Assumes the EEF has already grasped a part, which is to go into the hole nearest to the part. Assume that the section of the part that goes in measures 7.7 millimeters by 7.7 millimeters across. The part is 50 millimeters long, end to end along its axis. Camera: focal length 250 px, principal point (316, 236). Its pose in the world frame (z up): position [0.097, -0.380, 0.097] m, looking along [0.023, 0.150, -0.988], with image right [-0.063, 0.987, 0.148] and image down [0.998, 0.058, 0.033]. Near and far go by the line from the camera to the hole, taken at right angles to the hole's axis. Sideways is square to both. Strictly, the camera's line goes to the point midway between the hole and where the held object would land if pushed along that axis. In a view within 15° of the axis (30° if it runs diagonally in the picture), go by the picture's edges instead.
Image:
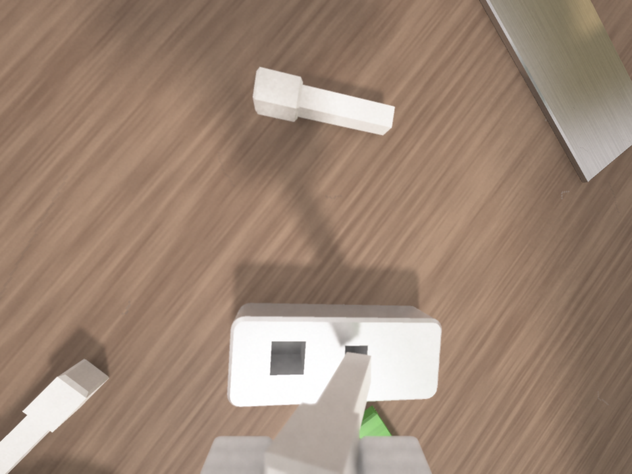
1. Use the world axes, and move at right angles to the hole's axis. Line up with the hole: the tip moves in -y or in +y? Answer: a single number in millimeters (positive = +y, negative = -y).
1.5
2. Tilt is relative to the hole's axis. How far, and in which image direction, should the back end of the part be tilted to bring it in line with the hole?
18° to the right
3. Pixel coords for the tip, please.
(358, 366)
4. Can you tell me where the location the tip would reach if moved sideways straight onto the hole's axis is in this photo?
(363, 369)
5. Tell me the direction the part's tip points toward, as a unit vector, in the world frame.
[0.12, 0.46, -0.88]
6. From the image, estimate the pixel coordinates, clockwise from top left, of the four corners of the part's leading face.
(346, 352), (371, 355), (371, 381), (346, 377)
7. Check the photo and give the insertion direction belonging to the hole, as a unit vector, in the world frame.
[0.00, 0.00, -1.00]
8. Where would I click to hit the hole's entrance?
(355, 357)
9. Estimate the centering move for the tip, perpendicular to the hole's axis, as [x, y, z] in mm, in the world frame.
[0.8, 1.5, 0.0]
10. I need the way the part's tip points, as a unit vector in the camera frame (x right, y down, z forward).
[0.31, 0.12, 0.94]
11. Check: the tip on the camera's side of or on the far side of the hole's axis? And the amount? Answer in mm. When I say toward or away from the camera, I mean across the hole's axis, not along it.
Camera's side, 1.5 mm
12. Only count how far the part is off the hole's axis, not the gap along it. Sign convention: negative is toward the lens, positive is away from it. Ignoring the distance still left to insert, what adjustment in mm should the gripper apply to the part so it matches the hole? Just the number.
1.5
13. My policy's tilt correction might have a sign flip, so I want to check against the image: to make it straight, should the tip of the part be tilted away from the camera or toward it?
The tip should be tilted toward the camera.
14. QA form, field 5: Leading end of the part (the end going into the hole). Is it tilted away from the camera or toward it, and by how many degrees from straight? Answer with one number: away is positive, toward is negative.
22°
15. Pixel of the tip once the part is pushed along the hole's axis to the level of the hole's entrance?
(352, 354)
